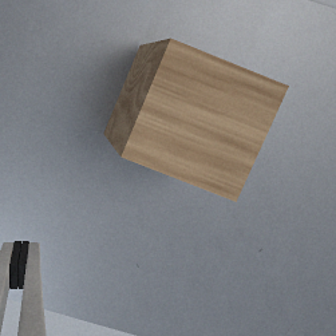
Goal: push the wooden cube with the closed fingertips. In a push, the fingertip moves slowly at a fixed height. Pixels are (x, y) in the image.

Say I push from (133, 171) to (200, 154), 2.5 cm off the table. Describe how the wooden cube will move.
It slides, and turns counterclockwise by about 25° (seen from above).
